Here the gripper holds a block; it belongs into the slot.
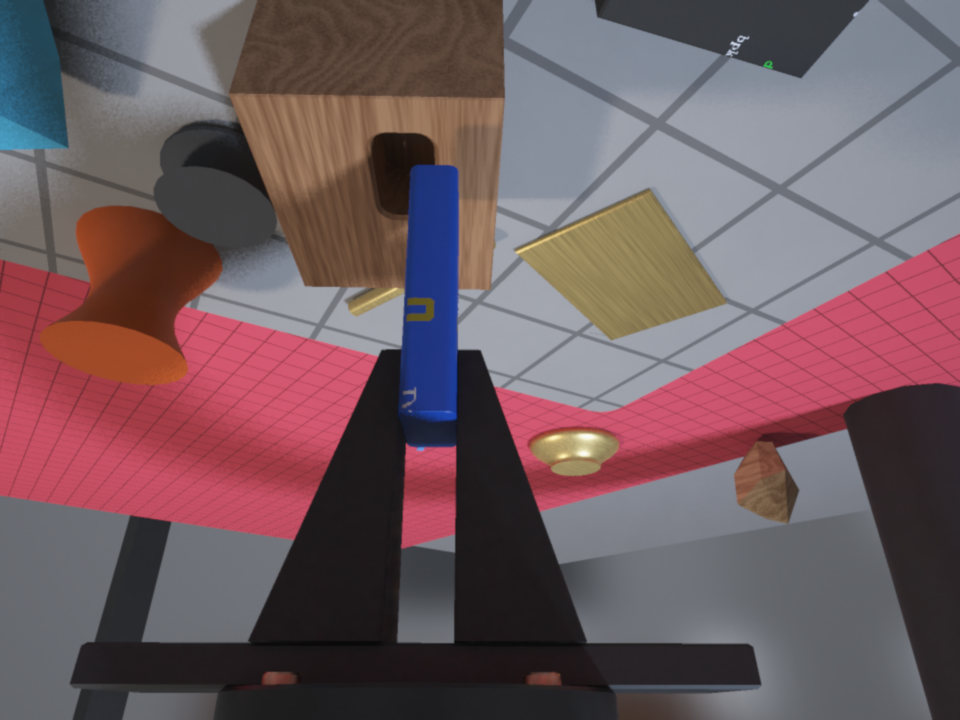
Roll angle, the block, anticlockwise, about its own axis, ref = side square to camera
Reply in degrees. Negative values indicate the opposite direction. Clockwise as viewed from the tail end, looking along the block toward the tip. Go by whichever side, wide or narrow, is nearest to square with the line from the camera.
3
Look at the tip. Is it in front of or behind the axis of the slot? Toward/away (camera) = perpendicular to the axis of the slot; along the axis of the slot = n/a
in front
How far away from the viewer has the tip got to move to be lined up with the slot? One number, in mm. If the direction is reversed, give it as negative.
5.3
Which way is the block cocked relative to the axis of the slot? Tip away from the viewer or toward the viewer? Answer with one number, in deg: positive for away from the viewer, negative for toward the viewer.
-4
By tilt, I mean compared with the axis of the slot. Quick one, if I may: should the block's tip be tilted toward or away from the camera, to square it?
Away
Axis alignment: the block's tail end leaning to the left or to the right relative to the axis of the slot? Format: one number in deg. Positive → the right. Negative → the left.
1
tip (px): (436, 199)
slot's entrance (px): (405, 180)
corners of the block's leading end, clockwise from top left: (409, 164), (458, 164), (459, 229), (417, 229)
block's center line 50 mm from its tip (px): (430, 399)
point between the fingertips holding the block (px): (432, 361)
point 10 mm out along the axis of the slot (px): (402, 210)
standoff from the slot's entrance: 10.3 mm
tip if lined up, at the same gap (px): (402, 211)
